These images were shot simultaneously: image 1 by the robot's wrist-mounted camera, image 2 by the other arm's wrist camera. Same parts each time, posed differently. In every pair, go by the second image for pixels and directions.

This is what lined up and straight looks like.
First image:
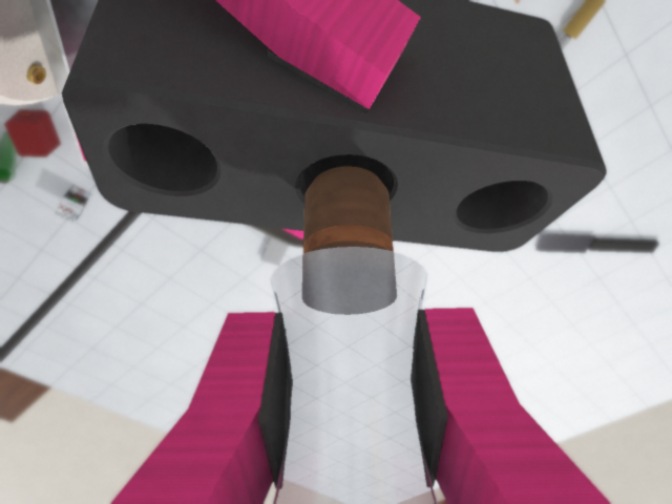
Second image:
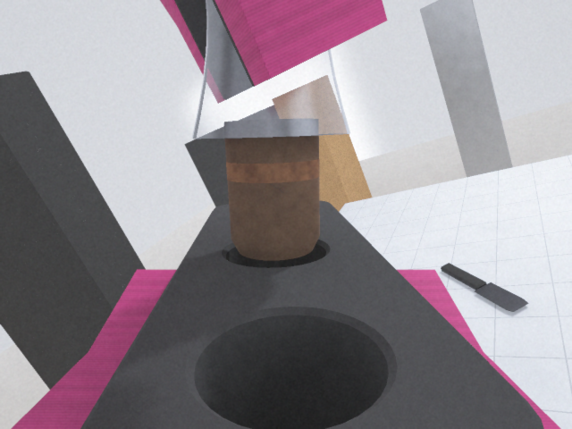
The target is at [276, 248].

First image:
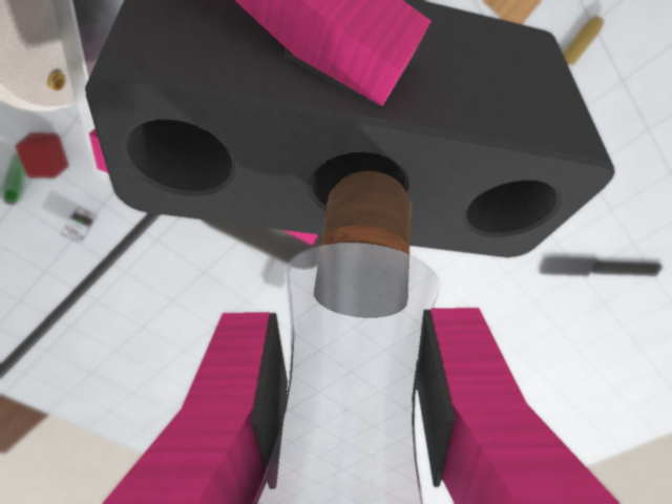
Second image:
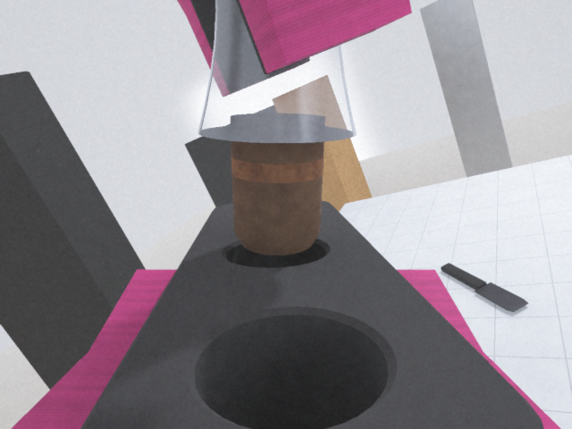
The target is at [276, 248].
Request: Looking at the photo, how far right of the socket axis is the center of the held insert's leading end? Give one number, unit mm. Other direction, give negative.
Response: +0.3
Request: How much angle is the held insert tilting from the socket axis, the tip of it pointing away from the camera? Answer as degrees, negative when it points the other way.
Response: +7

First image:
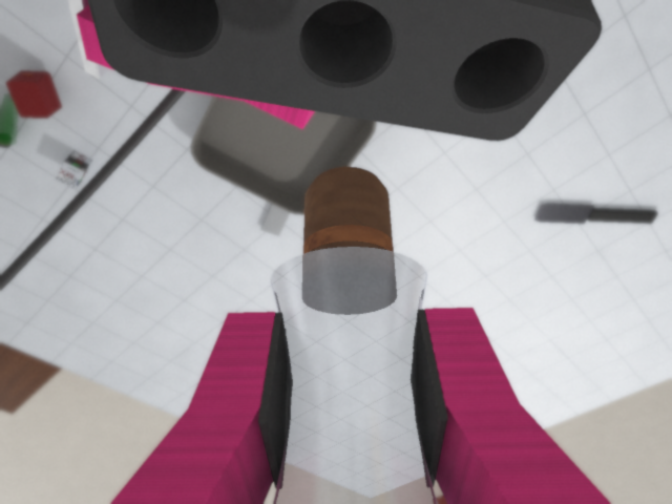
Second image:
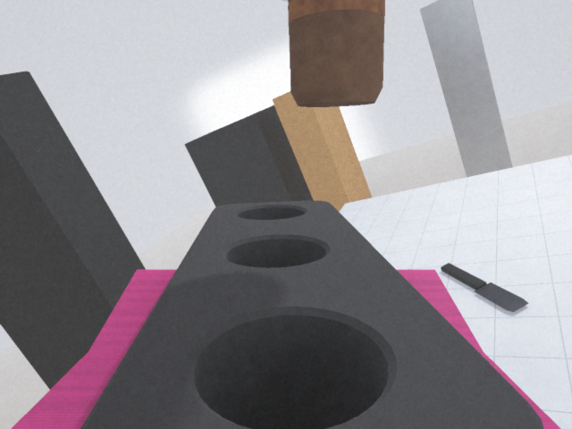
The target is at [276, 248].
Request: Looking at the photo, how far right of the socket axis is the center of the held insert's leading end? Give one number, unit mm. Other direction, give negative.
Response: +13.3
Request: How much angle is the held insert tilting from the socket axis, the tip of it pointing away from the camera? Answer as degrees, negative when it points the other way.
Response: 0
